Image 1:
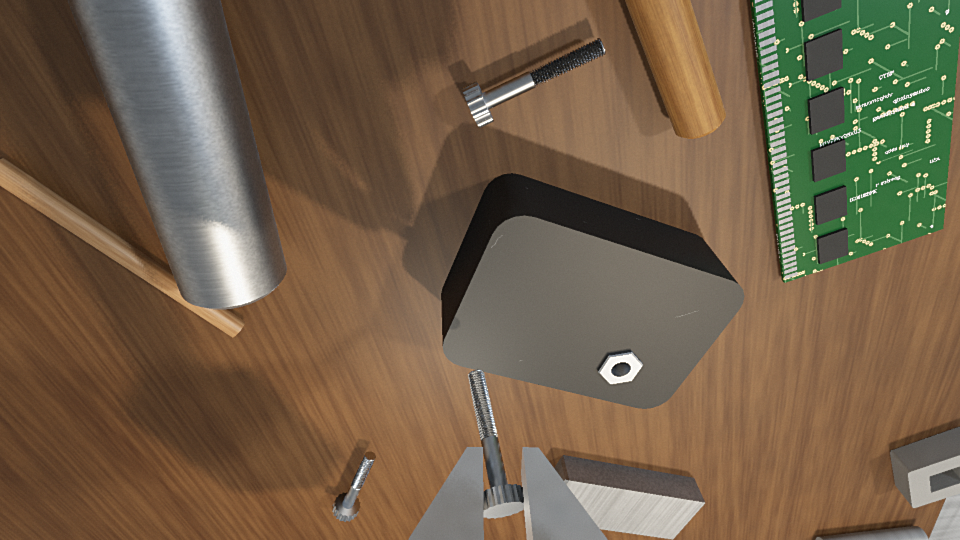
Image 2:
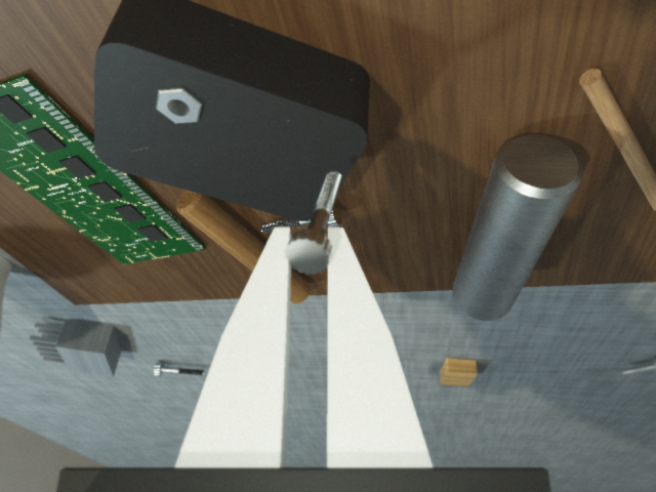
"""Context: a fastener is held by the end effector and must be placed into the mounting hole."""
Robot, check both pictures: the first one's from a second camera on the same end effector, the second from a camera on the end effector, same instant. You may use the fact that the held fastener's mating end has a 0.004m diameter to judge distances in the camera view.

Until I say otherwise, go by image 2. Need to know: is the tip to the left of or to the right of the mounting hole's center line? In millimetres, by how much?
right, 41.0 mm

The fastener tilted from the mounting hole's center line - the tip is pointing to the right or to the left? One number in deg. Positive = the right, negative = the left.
+11

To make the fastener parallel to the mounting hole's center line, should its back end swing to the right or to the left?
right

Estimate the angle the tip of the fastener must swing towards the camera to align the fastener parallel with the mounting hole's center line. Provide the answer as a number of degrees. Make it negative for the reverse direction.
+15

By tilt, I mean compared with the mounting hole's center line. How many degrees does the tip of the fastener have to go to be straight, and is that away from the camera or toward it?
15°, toward the camera
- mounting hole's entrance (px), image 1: (620, 369)
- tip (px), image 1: (476, 373)
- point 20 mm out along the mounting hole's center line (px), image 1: (644, 428)
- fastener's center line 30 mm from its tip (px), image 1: (502, 502)
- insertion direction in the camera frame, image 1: [-0.07, -0.55, 0.83]
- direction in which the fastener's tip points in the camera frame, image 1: [-0.18, -0.76, 0.62]
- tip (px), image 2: (334, 177)
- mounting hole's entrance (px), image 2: (178, 107)
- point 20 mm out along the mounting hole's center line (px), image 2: (158, 168)
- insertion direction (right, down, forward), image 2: [0.07, -0.83, 0.55]
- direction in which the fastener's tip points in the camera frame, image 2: [0.19, -0.62, 0.76]
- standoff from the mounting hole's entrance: 10.3 mm
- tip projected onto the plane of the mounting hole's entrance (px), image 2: (337, 147)
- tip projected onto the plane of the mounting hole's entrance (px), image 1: (473, 344)
